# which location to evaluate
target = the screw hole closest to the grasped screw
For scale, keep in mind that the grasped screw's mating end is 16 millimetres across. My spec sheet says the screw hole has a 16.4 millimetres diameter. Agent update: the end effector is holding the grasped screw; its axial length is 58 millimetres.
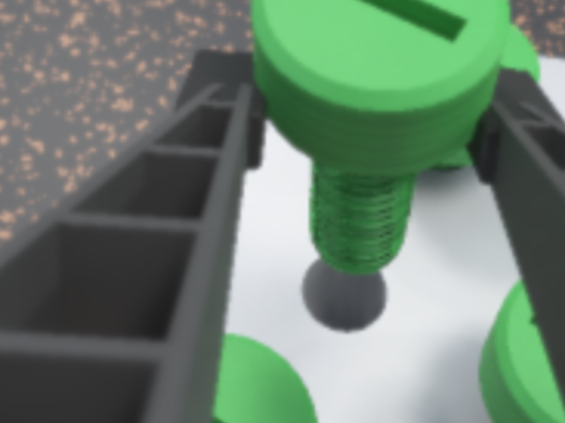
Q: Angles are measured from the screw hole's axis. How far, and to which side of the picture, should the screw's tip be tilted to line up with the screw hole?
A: 2° to the left
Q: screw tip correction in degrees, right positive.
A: -2
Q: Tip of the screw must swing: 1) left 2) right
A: 1
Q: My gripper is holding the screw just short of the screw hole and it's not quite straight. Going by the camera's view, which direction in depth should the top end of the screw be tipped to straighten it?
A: Away from the camera
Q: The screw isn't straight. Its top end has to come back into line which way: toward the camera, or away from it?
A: away
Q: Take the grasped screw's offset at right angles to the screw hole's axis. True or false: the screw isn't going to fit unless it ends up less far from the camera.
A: False
